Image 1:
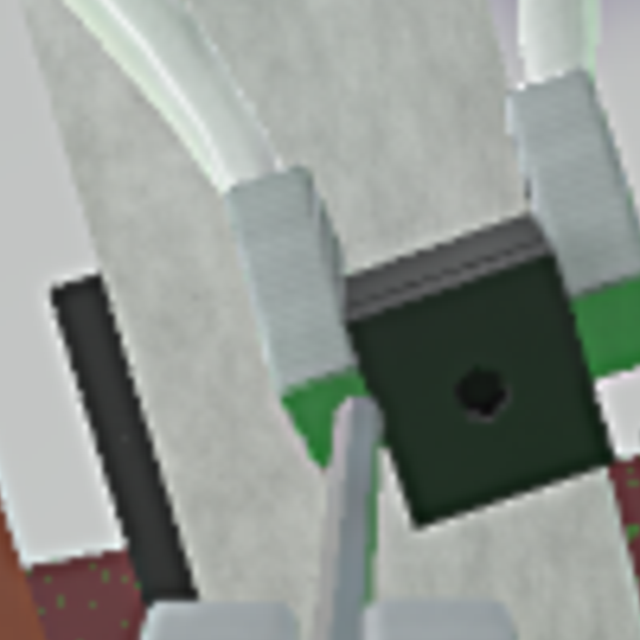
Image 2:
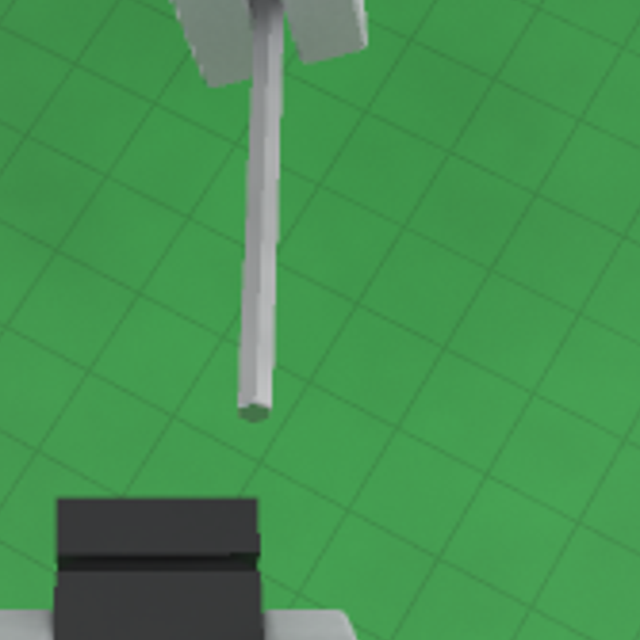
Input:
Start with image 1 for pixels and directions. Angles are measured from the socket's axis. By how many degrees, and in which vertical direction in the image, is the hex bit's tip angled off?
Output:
7° up
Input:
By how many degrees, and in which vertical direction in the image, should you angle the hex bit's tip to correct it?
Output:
7° down
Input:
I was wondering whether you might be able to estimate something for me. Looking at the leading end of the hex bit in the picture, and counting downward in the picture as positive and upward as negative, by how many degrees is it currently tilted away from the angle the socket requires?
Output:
-7°
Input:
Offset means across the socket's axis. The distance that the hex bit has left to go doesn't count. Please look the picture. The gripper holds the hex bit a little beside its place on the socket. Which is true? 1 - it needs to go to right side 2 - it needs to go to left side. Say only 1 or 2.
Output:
1
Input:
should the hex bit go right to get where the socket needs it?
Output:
yes
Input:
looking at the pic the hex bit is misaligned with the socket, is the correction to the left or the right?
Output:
to the right
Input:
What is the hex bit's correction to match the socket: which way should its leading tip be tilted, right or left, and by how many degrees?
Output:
Left, 2 degrees
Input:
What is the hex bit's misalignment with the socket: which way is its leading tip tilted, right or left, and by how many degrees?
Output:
Right, 2 degrees
